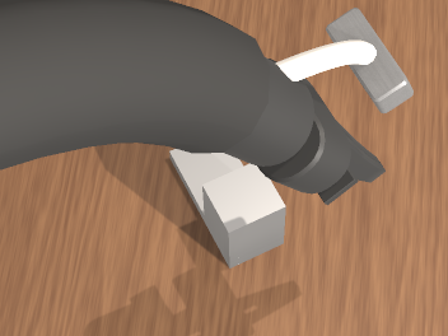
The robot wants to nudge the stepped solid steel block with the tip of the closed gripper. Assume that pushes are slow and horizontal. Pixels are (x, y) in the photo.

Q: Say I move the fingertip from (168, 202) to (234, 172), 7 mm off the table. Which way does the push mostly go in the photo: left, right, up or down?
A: right

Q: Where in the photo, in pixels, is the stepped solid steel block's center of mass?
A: (237, 205)

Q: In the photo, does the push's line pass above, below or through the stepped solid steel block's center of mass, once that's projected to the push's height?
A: Above it

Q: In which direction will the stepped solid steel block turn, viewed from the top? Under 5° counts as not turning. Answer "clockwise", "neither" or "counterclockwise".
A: clockwise
